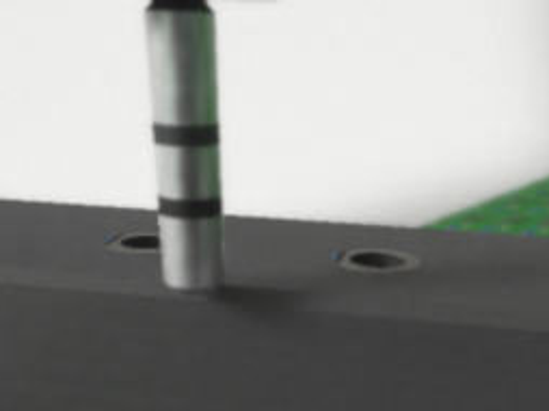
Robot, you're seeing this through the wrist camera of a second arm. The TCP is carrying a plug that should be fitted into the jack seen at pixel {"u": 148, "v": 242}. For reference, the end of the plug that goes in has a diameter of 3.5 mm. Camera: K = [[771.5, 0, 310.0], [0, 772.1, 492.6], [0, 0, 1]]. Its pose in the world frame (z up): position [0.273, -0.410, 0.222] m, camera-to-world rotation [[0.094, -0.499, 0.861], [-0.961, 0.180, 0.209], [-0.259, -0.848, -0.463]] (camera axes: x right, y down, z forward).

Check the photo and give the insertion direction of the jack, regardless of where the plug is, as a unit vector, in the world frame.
[0.03, 0.29, -0.96]
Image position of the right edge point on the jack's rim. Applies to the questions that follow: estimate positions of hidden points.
(175, 242)
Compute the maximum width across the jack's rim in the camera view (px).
56
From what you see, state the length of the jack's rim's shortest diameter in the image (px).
14
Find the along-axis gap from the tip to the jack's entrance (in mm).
0.1
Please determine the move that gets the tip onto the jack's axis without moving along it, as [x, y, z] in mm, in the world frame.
[10.2, 5.3, 1.9]
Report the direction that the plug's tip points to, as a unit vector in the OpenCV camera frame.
[-0.02, 0.85, 0.53]
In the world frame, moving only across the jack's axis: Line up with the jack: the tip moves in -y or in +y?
+y
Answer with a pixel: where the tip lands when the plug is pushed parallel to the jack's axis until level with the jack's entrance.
(195, 291)
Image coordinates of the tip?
(195, 288)
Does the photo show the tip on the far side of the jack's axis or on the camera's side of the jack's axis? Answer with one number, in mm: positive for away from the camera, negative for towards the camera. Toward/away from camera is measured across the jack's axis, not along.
-11.3
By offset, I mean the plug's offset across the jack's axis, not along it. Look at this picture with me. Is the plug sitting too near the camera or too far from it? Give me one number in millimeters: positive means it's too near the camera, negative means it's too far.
+11.3 mm
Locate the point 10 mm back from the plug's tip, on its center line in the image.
(184, 92)
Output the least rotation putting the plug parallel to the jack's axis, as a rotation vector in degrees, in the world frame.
[0, 0, 0]
